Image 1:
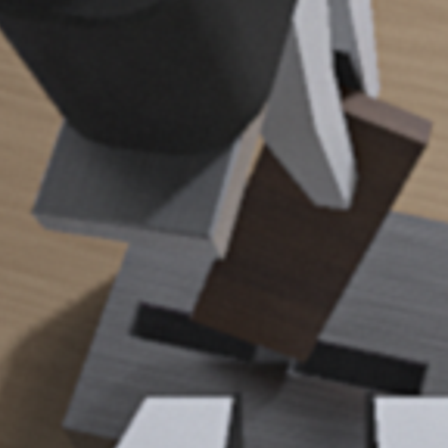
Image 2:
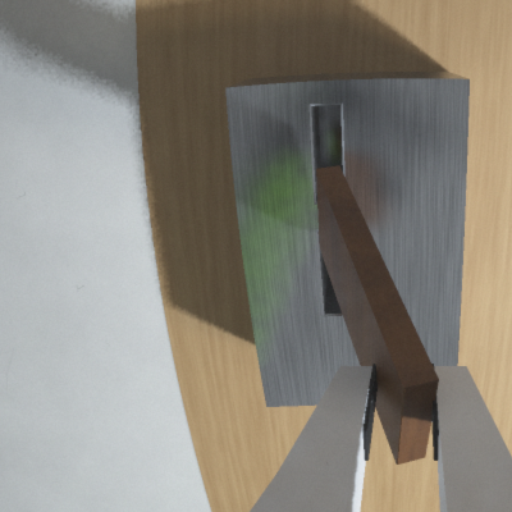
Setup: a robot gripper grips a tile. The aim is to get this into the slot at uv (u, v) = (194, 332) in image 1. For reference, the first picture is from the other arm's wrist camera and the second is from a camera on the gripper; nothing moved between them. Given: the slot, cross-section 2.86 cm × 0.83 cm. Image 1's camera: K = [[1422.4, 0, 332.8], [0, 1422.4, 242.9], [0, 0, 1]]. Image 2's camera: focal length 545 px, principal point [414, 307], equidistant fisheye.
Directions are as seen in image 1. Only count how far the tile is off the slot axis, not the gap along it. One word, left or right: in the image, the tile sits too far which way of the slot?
right

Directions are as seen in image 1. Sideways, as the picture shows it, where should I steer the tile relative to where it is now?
Further left

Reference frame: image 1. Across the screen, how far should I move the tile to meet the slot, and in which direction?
12 mm to the left

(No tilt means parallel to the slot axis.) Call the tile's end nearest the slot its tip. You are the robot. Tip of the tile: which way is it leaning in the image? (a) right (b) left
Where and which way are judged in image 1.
b

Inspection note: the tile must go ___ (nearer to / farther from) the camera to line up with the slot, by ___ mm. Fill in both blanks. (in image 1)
Farther from, 6 mm

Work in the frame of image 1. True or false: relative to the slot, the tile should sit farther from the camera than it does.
True

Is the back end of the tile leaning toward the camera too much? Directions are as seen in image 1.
No

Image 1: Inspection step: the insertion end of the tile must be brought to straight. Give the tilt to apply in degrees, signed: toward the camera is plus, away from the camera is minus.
-4°
